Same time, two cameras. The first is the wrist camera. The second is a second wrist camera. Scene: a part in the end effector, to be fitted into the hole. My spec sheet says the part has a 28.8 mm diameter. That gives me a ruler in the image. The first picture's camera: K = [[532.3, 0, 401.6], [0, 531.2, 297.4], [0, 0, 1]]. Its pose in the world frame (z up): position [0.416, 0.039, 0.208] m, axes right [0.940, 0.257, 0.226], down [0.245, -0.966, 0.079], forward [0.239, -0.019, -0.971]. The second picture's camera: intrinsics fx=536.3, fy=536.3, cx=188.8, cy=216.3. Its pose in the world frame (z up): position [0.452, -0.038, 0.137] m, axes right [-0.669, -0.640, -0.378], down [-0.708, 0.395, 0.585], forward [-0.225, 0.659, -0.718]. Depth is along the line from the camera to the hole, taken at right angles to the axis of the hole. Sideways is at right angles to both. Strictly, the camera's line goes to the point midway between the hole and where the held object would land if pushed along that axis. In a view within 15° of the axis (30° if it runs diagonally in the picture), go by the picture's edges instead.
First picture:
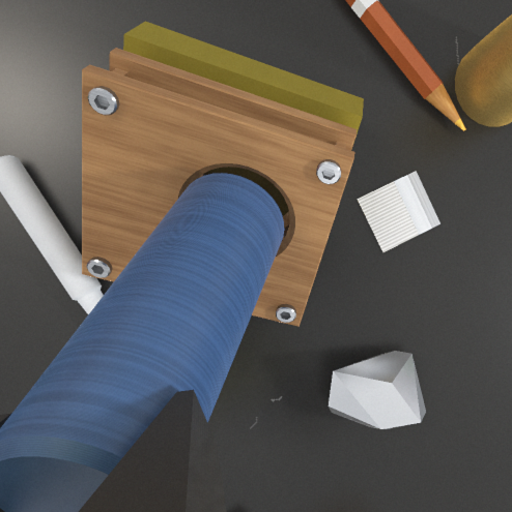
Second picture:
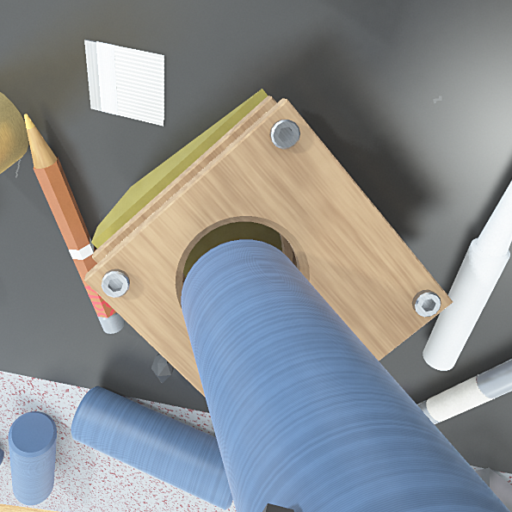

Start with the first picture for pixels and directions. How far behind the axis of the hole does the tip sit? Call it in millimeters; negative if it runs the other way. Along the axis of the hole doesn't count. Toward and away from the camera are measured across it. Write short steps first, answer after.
The first picture: tip at (234,217), hole at (237,217)
The second picture: tip at (239,293), hole at (242,281)
Let g be the gap along the axis, d the offset away from the first picture's camera, and s the offset to the right in the first picture
s ≈ -0.7 mm
In the first picture it looks 0.2 mm out along the axis: 0.54 g + 0.84 d = 0.2
In the second picture it looks -1.9 mm across the axis (right is positive): 0.99 d - 0.17 s = -1.9
Solving: g = 3.5 mm, d = -2.0 mm
Final answer: -2.0

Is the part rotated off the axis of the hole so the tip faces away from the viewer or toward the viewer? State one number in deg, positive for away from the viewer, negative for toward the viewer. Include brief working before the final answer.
Tip at (234,217)
50 mm back along its center line: (165,338)
If it were straight, that would be at (183,337)
The difference has a component of 7.8 px away from the viewer
At about 3.39 px/mm, that's 7.8 / 3.39 = 2.3 mm
Its back end leans asin(2.3 / 50) = 3° that way, so its tip points toward the viewer
Final answer: -3

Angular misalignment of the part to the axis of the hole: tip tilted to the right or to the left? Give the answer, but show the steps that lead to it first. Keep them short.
Tip at (234,217)
50 mm back along its center line: (165,338)
If it were straight, that would be at (183,337)
The difference has a component of 16.4 px to the left
At about 5.13 px/mm, that's 16.4 / 5.13 = 3.2 mm
Its back end leans asin(3.2 / 50) = 4° that way, so its tip points to the right
Final answer: Right
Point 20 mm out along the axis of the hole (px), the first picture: (221,255)
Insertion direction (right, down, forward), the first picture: [-0.03, -0.62, 0.78]
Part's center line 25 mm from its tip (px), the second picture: (267,346)
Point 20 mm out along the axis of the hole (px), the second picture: (258,316)
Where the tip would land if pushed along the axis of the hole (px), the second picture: (237,287)
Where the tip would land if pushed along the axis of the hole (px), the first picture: (237,210)

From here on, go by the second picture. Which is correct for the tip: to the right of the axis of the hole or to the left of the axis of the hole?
Left

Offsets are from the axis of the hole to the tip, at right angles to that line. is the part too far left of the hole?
yes
